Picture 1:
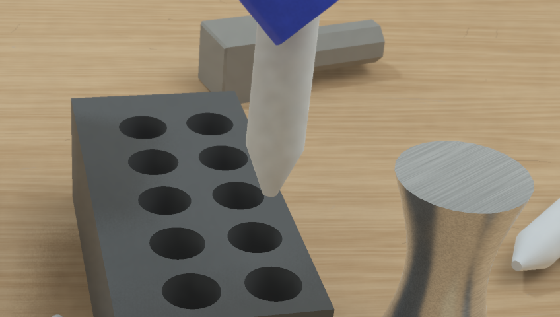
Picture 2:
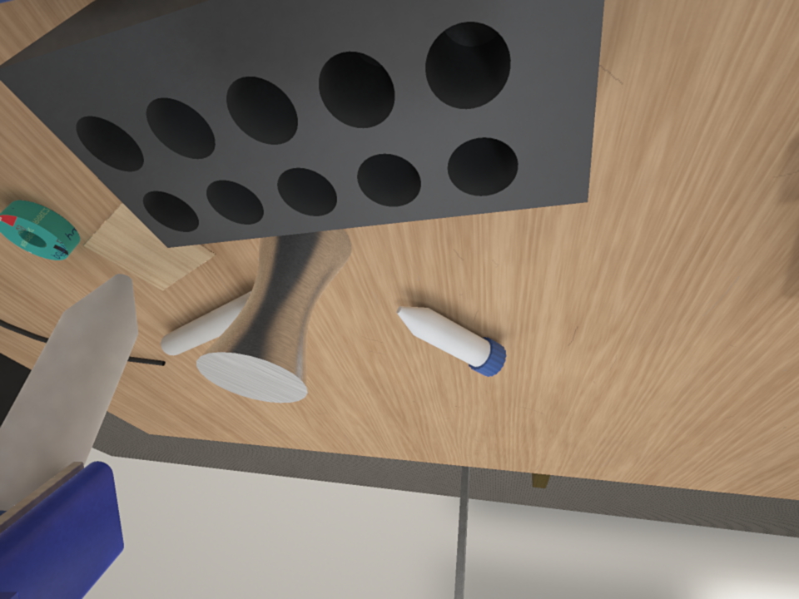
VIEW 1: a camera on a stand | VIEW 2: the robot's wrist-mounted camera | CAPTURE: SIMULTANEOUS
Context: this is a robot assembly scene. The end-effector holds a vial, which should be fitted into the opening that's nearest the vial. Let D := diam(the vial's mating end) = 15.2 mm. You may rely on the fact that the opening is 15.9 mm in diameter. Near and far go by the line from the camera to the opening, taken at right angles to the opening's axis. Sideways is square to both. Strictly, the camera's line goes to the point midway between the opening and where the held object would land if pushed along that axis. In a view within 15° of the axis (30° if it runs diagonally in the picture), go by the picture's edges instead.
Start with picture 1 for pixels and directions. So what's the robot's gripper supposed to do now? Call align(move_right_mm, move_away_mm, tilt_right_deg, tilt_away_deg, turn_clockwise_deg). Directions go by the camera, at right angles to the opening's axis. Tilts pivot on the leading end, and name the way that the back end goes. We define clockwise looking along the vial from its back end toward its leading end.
align(3.1, -2.1, -1, -8, 0)

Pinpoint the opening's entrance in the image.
[273, 283]

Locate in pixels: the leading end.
[269, 193]

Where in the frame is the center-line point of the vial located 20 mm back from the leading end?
[277, 122]

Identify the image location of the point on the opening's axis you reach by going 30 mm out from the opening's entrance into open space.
[282, 190]

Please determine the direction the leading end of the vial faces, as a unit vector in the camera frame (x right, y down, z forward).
[-0.10, 0.92, 0.37]

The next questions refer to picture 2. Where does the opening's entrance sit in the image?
[171, 212]

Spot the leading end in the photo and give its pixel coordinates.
[123, 278]

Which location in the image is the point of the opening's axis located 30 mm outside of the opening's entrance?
[116, 293]

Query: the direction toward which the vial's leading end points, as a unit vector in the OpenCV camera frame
[0.00, -0.82, 0.57]

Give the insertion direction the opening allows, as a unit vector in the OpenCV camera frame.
[0.15, -0.80, 0.58]

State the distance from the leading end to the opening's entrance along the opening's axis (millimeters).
27.4

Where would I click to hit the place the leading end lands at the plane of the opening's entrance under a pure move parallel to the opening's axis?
[173, 205]

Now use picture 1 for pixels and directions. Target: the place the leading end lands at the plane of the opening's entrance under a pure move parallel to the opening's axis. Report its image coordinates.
[262, 278]
